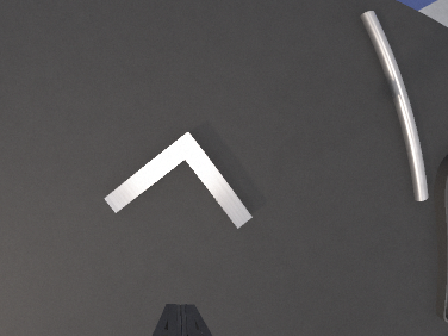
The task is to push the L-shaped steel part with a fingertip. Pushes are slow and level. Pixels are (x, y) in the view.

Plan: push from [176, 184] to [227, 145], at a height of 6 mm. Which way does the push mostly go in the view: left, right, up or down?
right

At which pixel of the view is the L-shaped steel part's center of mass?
[182, 179]

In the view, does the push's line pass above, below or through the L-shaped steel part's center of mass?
Through it

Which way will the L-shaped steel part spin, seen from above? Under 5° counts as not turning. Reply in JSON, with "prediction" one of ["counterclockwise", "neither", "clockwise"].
{"prediction": "neither"}
